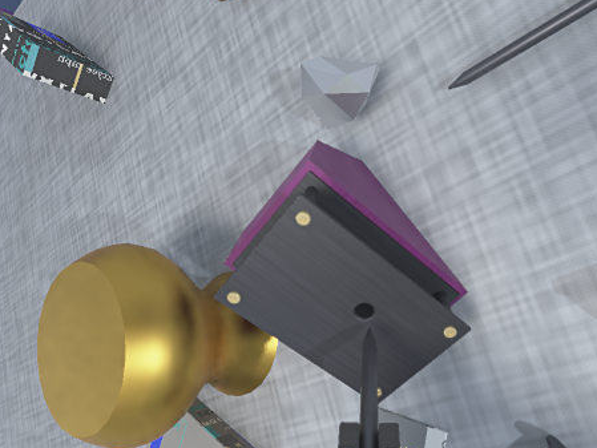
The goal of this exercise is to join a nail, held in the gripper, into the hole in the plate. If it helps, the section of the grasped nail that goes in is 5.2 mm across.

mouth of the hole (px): [364, 312]
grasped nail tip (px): [369, 328]
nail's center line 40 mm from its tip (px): [369, 425]
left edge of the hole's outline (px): [354, 311]
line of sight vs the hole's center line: 34.7°
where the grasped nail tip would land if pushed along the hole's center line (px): [369, 321]
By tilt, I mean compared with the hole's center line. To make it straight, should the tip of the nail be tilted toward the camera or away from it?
The tip should be tilted 5.2° away from the camera.
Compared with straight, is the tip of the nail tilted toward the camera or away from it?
The tip is tilted 5.2° toward the camera.
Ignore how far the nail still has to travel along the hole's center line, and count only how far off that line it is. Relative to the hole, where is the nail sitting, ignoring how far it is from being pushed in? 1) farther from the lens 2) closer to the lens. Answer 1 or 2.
1
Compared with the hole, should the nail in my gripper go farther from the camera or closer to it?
It should go closer to the camera.
